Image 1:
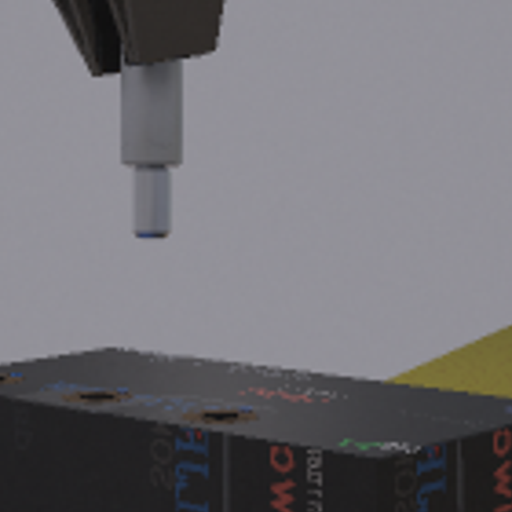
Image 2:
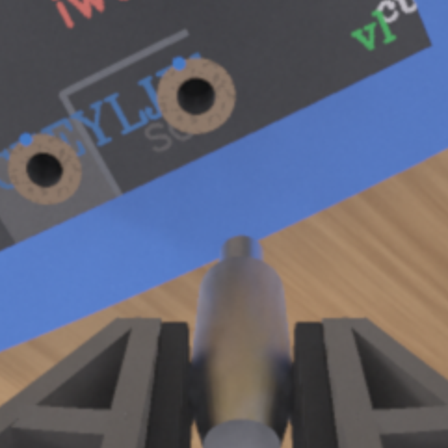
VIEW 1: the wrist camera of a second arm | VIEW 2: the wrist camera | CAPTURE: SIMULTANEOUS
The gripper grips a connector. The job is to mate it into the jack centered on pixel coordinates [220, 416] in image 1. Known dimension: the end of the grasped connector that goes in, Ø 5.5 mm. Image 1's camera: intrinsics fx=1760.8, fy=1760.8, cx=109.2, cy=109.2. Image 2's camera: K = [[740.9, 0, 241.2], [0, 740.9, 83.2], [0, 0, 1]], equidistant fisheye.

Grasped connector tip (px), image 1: x=151, y=238
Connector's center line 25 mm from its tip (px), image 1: x=151, y=71
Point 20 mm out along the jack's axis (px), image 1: x=217, y=286
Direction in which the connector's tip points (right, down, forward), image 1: [0.00, 1.00, -0.08]
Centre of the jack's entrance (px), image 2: x=196, y=96
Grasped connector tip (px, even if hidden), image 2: x=241, y=252
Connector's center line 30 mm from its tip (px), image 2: x=241, y=393
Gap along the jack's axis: 28.2 mm
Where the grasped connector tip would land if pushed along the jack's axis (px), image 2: x=227, y=170
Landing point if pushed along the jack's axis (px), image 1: x=154, y=428
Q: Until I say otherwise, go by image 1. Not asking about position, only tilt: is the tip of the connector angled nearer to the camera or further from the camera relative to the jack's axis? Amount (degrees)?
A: Nearer, 5°
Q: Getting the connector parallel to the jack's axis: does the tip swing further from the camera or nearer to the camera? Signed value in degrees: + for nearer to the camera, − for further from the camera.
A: -5
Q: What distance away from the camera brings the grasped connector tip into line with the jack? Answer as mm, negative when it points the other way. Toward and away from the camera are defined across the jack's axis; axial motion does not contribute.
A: 8.9
